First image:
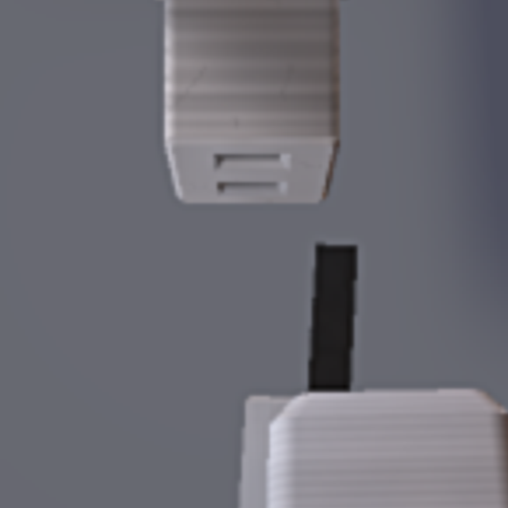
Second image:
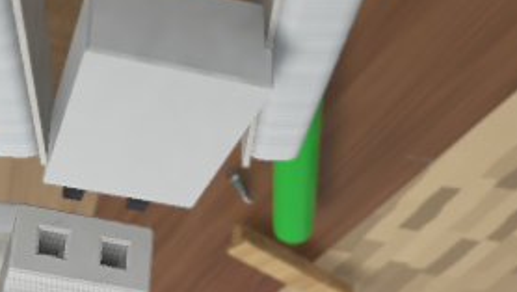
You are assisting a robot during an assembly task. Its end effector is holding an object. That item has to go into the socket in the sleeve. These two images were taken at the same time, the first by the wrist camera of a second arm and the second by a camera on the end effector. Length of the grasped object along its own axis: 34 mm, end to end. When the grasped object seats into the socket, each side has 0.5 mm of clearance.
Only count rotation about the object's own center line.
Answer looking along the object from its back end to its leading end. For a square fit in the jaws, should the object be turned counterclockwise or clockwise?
Counterclockwise
